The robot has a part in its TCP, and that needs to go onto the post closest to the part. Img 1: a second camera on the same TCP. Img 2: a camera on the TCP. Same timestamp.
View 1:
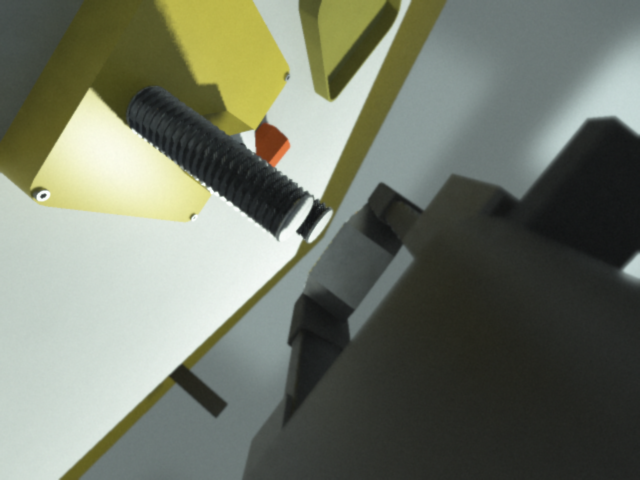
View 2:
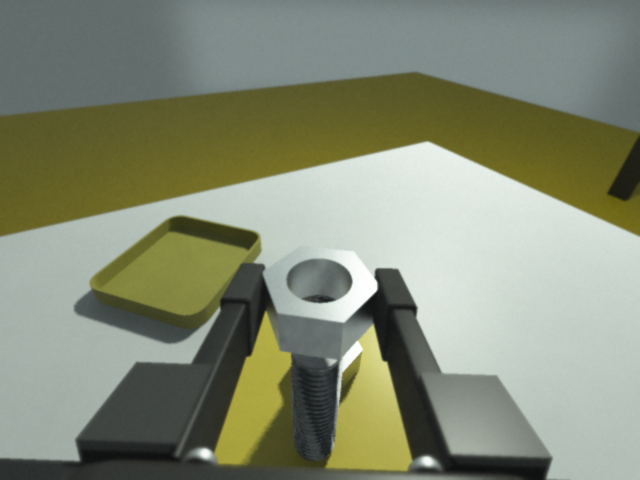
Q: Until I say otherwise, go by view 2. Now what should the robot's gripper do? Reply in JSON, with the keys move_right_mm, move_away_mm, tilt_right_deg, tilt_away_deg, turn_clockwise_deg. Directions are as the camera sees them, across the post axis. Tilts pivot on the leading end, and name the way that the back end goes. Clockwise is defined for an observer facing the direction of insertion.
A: {"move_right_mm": 0.0, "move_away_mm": 0.0, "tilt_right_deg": 0, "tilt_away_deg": 0, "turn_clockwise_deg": 0}
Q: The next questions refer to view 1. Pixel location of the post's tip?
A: (296, 219)
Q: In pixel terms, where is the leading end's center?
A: (334, 247)
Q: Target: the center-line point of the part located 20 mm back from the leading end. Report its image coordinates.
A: (376, 278)
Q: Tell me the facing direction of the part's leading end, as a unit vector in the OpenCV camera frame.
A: [-0.79, -0.59, 0.16]
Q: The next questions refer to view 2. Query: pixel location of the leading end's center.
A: (318, 316)
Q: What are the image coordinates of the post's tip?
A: (317, 346)
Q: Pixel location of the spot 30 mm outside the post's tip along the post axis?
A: (319, 297)
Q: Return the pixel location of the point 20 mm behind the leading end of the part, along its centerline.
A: (319, 279)
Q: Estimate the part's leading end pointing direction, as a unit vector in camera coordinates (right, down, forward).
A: [-0.02, 0.81, 0.58]
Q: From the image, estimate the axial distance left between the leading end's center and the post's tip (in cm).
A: 1.91 cm
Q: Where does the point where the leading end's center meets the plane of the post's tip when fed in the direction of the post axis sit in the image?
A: (317, 346)
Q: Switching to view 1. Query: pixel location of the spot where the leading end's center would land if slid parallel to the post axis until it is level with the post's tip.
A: (296, 219)
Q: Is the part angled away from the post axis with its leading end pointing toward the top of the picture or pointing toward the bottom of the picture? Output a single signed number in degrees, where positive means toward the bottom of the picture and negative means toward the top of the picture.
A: 0.1
